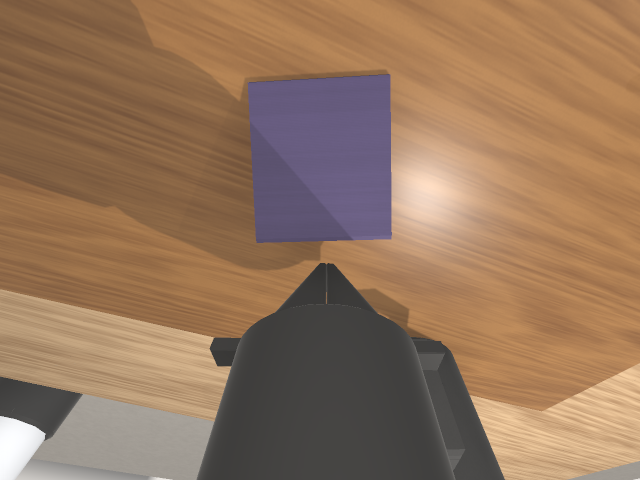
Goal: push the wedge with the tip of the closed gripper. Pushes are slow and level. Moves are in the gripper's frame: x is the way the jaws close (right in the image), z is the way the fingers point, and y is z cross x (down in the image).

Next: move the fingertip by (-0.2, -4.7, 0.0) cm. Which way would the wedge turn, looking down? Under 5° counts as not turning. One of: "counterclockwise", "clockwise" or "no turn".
no turn

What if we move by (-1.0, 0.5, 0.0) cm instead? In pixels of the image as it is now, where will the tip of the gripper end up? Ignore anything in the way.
(310, 279)
